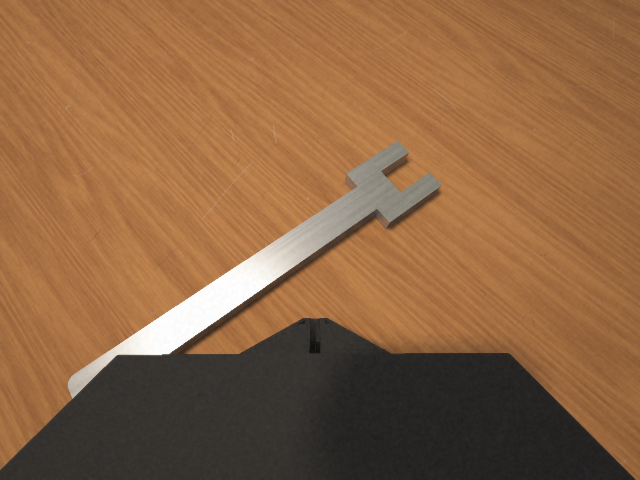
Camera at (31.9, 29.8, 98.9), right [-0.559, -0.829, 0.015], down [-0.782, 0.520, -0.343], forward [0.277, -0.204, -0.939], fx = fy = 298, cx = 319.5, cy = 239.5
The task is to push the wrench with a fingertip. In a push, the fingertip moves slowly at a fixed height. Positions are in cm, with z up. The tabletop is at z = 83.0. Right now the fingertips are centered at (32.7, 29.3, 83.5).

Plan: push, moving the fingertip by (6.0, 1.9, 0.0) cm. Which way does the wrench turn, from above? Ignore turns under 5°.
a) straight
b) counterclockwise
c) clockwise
c

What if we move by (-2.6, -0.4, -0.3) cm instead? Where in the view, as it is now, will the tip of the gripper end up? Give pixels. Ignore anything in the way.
(351, 371)

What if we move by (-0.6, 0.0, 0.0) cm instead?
(322, 339)

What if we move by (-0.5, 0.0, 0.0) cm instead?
(320, 337)
